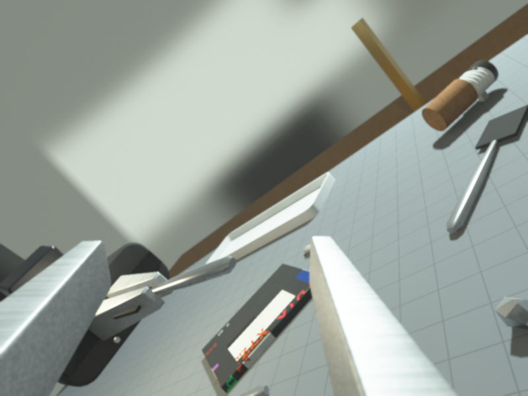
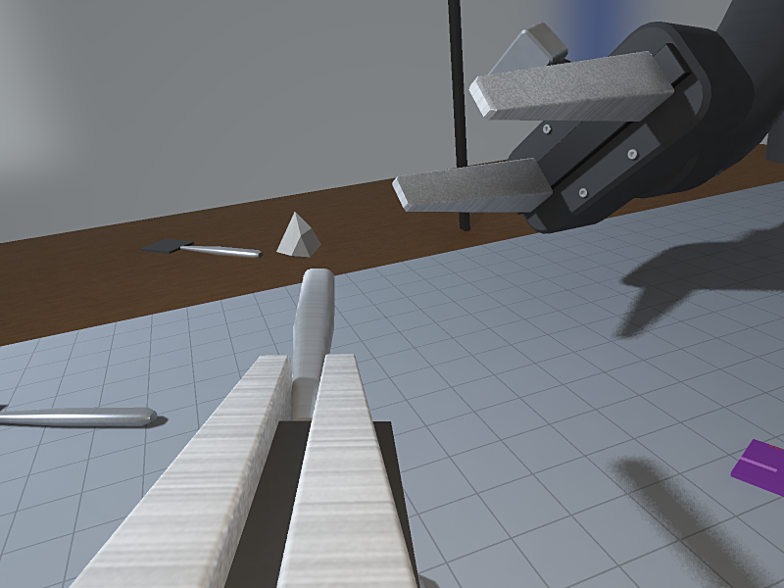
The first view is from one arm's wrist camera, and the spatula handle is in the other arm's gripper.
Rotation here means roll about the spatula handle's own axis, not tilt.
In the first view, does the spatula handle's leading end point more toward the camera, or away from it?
Toward

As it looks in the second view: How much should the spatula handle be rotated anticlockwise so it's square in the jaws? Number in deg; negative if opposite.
4

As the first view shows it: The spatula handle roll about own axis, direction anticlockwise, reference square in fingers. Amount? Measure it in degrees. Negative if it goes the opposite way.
4

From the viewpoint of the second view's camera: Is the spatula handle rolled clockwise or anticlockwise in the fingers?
Clockwise
